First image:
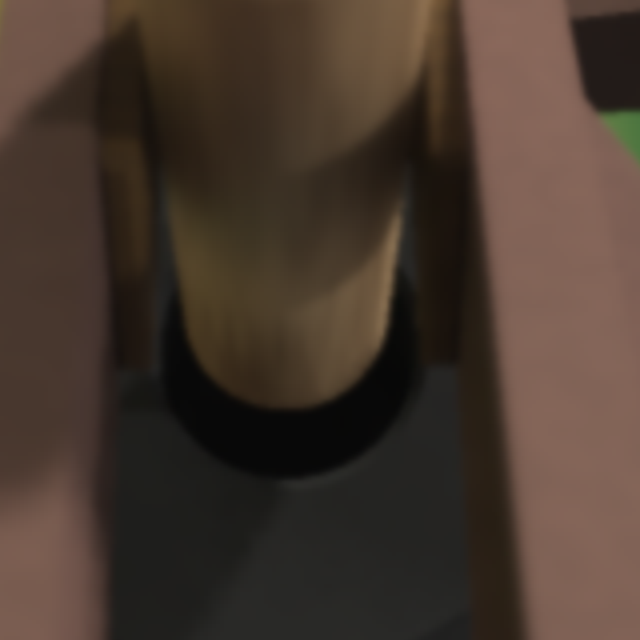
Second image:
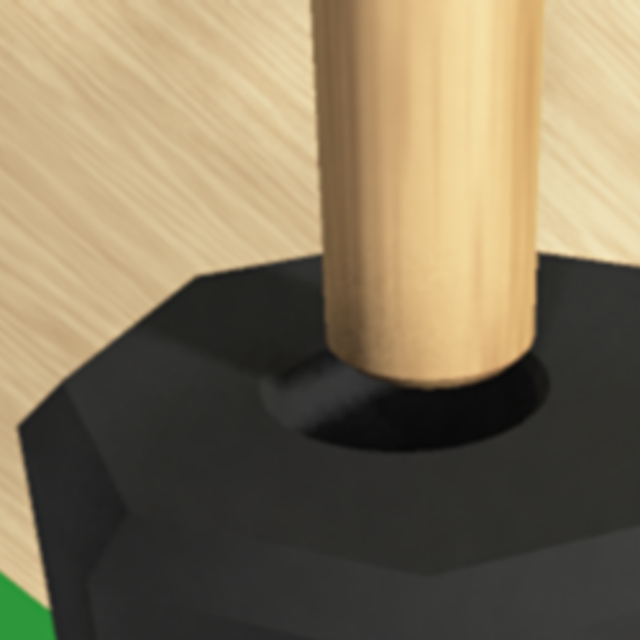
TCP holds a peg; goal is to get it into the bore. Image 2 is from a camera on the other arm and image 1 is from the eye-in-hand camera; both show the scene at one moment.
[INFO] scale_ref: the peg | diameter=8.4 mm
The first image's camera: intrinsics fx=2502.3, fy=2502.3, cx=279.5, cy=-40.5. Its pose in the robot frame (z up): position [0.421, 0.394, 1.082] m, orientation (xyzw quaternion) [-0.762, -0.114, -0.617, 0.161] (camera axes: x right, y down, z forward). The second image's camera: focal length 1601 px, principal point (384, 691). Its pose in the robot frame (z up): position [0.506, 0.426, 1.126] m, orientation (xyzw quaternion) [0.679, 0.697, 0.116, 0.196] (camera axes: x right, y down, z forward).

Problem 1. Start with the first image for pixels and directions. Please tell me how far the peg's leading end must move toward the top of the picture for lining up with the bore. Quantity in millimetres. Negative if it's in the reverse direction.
-1.1
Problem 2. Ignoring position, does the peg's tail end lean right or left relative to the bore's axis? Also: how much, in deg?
0.1° right
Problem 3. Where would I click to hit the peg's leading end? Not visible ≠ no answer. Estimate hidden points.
(285, 313)
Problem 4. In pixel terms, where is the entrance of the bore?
(286, 347)
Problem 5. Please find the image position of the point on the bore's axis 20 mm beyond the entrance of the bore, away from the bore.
(284, 208)
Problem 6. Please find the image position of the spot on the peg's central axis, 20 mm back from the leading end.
(284, 165)
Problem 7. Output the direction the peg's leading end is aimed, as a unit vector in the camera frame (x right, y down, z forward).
[0.00, 0.39, 0.92]
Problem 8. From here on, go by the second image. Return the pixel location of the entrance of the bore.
(404, 381)
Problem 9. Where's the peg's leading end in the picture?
(429, 347)
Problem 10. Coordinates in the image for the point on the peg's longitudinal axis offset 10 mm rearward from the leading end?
(428, 98)
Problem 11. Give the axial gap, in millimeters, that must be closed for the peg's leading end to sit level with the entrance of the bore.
1.6 mm
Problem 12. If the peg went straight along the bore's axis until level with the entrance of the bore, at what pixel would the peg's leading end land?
(430, 382)
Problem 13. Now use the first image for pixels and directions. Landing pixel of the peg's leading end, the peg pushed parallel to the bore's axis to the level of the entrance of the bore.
(285, 322)
